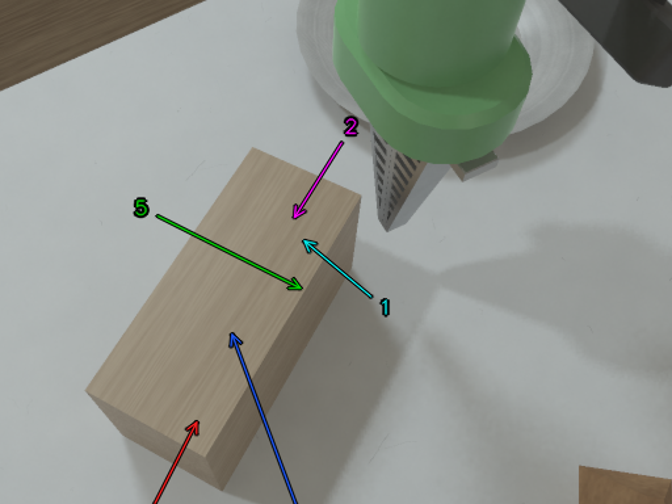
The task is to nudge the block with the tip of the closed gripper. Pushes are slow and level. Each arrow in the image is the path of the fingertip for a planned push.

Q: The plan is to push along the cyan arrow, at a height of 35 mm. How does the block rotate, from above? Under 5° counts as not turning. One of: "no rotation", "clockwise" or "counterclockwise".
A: counterclockwise

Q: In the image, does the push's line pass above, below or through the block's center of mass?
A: Above it

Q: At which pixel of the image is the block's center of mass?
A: (237, 320)

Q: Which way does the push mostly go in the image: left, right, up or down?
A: left

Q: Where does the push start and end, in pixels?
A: From (371, 296) to (304, 241)
